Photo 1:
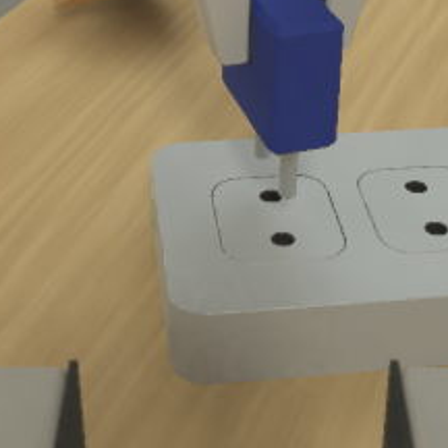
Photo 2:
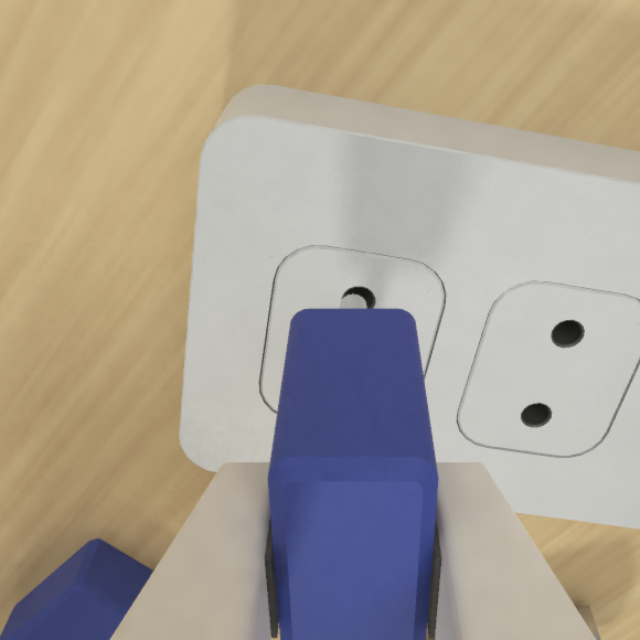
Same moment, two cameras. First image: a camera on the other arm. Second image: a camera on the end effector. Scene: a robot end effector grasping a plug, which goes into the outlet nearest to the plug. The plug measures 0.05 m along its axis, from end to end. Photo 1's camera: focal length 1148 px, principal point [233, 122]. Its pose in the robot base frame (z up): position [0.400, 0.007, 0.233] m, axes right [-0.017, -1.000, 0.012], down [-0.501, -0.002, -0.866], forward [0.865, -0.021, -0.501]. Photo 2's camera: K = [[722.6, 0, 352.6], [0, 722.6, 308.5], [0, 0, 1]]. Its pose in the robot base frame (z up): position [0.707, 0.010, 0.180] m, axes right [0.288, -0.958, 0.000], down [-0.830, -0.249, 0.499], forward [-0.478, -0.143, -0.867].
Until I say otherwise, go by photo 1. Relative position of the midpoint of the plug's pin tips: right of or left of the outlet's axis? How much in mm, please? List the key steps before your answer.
Leading end at [274, 174], outlet at [276, 216]
Gap along the axis ≈ 9.6 mm
Pushed straight in, it lands at [273, 206]
Its miss has a component of 3.7 px left
Scale that way ≈ 3.94 px/mm
Offset = 3.7 / 3.94 = 0.9 mm
So: 0.9 mm left
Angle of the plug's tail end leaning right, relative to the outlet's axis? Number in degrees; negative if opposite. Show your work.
Leading end at [274, 174]
30 mm back along its center line: [278, 68]
If it were straight, that would be at [278, 68]
The difference has a component of 0.0 px right
At about 4.2 px/mm, that's 0.0 / 4.2 = 0.0 mm
Its tail end leans asin(0.0 / 30) = 0° that way
So: 0
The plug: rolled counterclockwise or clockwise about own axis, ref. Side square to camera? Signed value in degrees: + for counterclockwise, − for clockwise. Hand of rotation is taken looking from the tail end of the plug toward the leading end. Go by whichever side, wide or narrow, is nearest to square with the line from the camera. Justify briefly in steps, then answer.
Across its leading end, its midline runs from [266, 176] to [282, 173]
Square to the camera, that would run from [266, 174] to [282, 175]
So it's rolled about 21° counterclockwise
So: 21
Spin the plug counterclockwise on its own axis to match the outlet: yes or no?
No
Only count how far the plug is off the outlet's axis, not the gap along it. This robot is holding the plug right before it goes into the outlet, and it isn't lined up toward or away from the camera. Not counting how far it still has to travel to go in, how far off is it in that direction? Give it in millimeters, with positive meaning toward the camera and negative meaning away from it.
-4.6 mm
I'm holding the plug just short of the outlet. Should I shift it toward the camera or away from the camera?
I should shift it toward the camera.
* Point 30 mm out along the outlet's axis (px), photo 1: [280, 113]
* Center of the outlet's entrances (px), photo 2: [349, 345]
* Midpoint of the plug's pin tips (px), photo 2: [353, 353]
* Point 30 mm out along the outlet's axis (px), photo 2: [348, 455]
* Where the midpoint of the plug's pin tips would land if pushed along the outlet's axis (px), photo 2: [353, 324]
